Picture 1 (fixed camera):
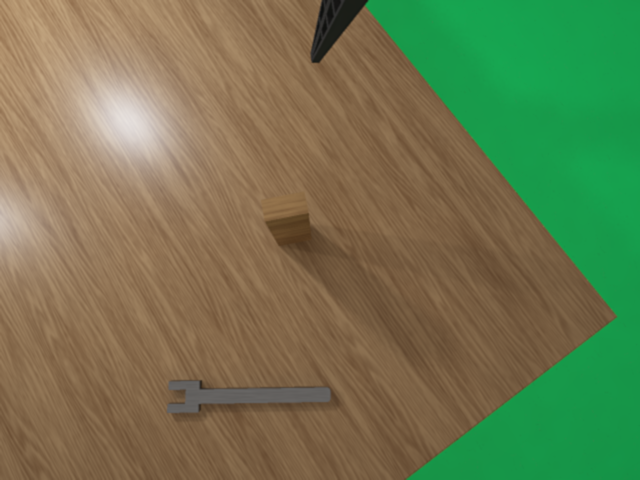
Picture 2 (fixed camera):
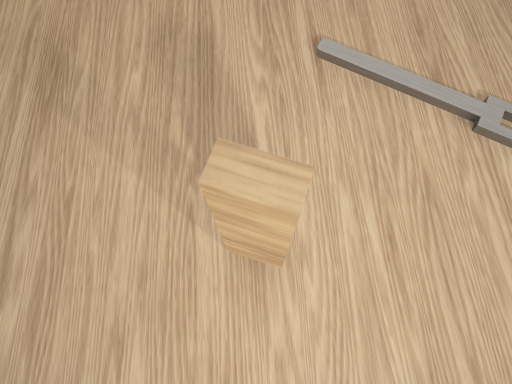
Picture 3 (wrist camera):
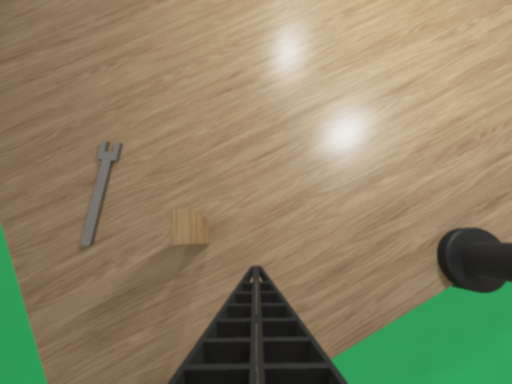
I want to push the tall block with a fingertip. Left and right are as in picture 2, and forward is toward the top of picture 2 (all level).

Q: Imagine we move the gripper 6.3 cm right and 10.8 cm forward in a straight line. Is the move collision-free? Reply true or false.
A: true
